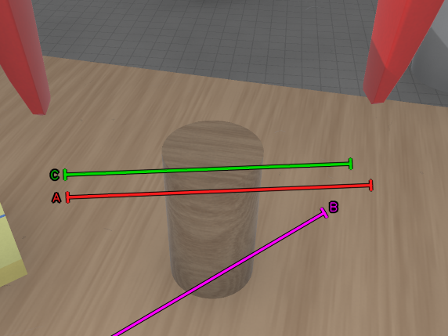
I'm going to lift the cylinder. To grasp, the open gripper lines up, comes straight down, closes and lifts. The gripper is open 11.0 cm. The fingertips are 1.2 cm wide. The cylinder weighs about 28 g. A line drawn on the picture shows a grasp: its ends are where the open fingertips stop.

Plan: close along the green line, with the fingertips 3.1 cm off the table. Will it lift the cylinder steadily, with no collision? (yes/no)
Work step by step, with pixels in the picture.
Open fingertips: (65, 174) and (350, 163)
Way in: clear.
The fingers overlap it by 2.6 cm from their tips.
They meet a corner or a slope.
That's too steep for friction to hold.
Answer: no
